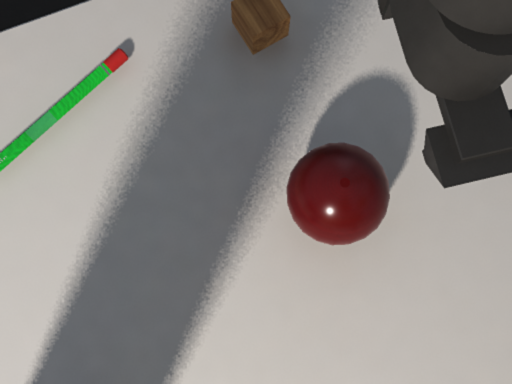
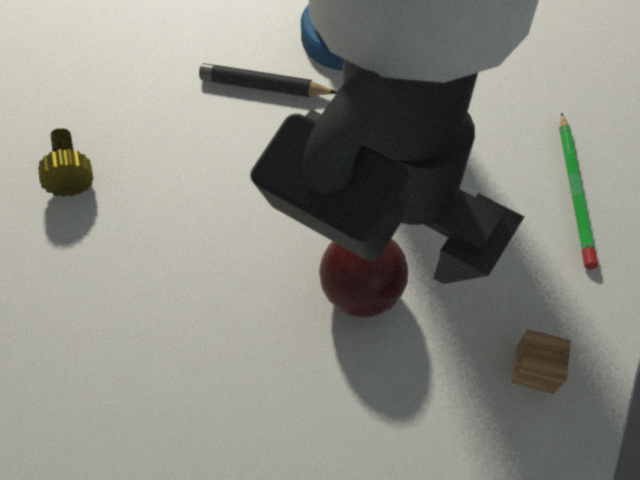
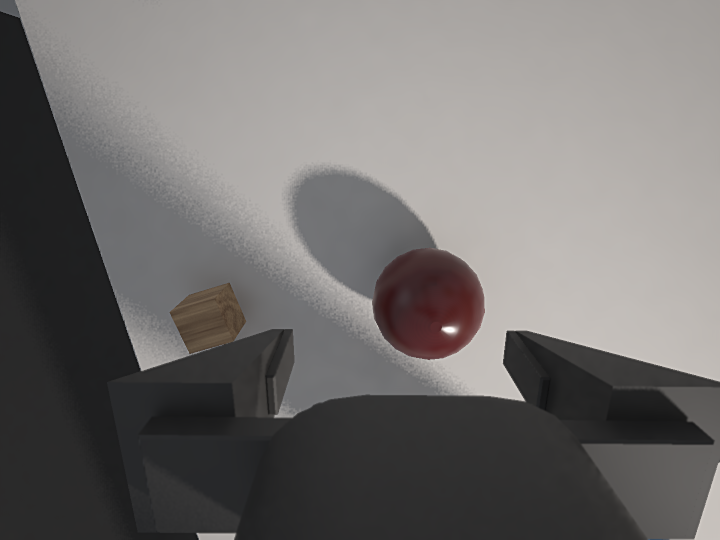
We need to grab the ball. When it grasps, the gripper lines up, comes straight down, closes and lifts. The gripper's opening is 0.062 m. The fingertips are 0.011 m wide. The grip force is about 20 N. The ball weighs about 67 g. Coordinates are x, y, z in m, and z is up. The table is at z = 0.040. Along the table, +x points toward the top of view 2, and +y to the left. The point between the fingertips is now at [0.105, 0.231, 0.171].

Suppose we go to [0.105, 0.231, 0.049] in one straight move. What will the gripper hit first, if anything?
The ball
